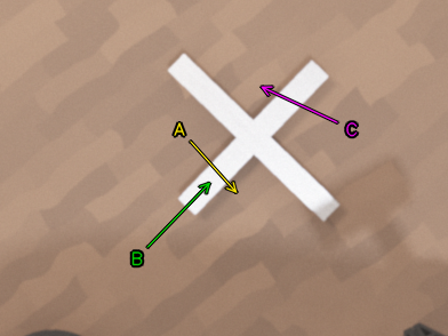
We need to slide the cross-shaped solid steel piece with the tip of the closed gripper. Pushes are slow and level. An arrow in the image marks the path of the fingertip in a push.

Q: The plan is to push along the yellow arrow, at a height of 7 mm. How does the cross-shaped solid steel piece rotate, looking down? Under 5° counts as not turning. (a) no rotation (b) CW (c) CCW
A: c
